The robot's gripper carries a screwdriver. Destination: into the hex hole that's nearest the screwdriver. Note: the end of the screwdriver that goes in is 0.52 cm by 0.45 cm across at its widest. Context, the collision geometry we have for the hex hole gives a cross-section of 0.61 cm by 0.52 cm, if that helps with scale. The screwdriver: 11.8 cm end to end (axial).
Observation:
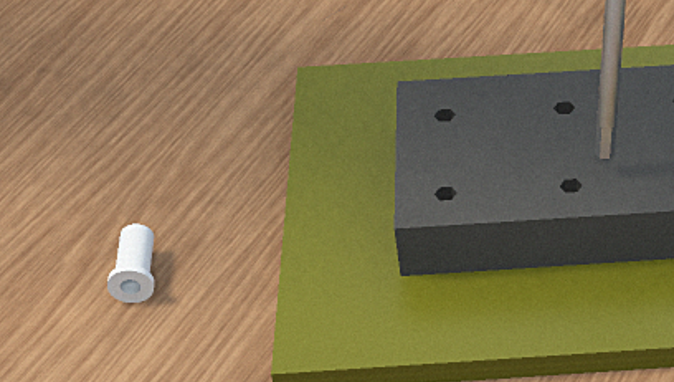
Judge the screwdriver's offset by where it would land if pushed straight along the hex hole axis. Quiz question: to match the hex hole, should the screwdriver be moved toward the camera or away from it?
Toward it
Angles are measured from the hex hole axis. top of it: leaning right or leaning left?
right
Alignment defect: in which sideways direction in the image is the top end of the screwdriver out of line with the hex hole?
Right
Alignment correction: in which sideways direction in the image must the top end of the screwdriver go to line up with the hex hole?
Left
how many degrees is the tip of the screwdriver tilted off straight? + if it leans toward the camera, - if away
+6°
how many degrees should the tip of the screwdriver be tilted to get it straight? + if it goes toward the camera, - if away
-6°
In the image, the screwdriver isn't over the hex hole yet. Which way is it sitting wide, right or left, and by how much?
Right, 9.0 mm
